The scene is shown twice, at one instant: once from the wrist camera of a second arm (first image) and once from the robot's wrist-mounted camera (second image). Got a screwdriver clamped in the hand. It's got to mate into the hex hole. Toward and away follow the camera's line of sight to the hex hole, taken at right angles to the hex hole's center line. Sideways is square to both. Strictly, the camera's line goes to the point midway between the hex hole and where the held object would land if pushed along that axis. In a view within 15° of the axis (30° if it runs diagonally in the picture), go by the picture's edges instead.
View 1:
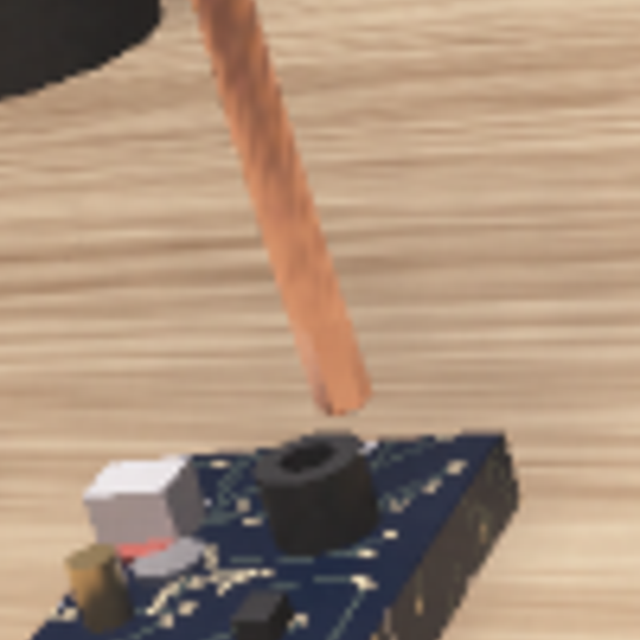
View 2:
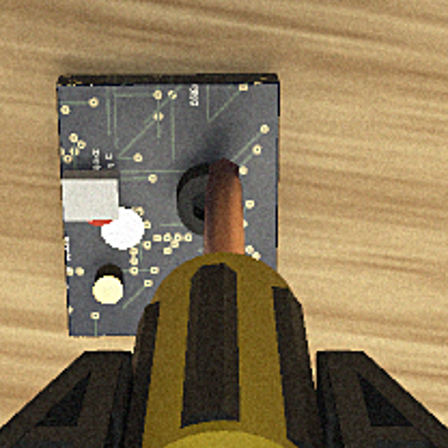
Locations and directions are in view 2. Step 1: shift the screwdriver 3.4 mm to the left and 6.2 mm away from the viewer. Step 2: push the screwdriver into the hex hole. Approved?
No. Tilt the screwdriver's rear end 3° to the right, pivoting on its tip. Then make that move, and push it straight in.
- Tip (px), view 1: (346, 405)
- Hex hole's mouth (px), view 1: (307, 457)
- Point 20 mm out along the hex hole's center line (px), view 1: (256, 277)
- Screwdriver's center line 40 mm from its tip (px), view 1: (234, 41)
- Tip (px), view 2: (224, 173)
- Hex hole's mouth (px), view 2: (208, 206)
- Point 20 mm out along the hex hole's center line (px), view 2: (212, 240)
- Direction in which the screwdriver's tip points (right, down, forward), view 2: [0.00, -0.38, 0.93]
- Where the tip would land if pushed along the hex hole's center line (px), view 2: (223, 170)
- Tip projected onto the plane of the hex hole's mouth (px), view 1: (352, 426)
